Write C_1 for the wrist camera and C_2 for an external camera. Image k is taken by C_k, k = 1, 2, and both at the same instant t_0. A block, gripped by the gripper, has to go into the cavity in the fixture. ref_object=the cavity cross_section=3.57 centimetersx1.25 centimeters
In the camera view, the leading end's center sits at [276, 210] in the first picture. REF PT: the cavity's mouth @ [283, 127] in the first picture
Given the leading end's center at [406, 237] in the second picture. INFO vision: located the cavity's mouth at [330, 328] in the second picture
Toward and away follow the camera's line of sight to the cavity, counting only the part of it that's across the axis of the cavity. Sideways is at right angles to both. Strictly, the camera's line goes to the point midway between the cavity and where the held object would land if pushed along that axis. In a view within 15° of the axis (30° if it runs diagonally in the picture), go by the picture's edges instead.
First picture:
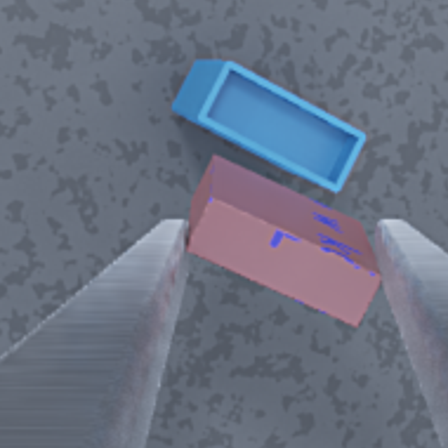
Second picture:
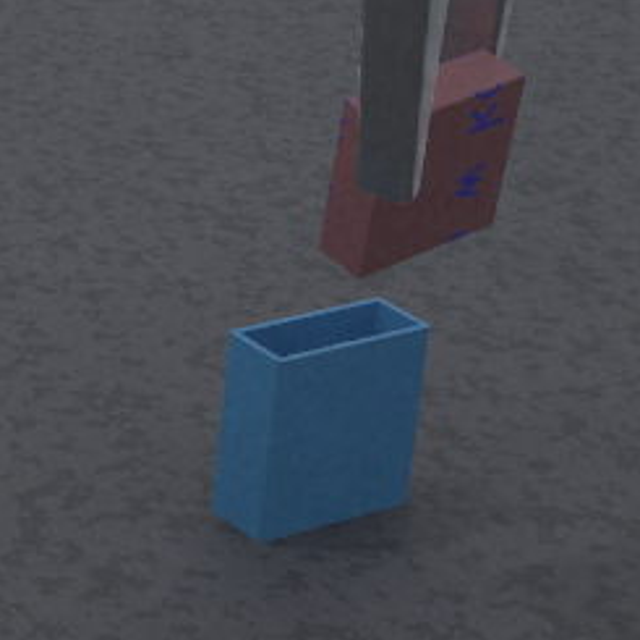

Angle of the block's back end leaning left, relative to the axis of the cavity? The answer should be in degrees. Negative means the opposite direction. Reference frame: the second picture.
-3
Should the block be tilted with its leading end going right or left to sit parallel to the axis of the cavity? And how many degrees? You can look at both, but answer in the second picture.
3° right
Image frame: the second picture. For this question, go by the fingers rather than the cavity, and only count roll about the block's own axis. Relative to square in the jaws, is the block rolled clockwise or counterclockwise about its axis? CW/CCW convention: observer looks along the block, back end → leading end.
clockwise
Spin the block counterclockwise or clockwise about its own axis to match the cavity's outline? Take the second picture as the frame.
clockwise
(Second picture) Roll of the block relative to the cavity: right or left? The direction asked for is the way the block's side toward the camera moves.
right
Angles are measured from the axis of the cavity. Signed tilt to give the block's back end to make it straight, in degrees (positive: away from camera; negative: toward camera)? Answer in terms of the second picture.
+14°
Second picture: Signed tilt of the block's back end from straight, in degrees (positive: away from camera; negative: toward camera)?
-14°
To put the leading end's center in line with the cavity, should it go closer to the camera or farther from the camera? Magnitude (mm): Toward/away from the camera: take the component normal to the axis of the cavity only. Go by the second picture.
13.0 mm farther
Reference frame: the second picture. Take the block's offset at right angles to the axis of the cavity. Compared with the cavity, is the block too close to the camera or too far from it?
Too close
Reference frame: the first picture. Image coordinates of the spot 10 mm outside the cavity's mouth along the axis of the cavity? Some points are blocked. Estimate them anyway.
[295, 130]
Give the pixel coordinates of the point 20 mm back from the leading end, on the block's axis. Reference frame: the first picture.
[281, 239]
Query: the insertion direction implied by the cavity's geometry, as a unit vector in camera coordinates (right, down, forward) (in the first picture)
[-0.25, -0.04, 0.97]
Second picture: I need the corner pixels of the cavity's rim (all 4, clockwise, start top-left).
[239, 332], [377, 301], [421, 324], [280, 357]
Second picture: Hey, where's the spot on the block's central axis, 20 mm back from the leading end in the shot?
[423, 150]
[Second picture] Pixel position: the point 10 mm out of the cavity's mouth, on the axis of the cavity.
[336, 282]
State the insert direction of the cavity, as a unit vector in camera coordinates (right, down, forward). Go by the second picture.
[-0.02, 0.94, 0.34]
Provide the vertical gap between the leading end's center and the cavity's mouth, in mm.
26.3
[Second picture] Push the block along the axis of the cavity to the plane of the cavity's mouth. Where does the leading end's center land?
[389, 364]
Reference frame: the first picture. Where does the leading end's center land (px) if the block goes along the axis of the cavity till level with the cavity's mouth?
[247, 193]
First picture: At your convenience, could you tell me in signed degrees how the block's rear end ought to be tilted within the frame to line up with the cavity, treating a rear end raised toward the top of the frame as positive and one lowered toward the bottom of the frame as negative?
+11°
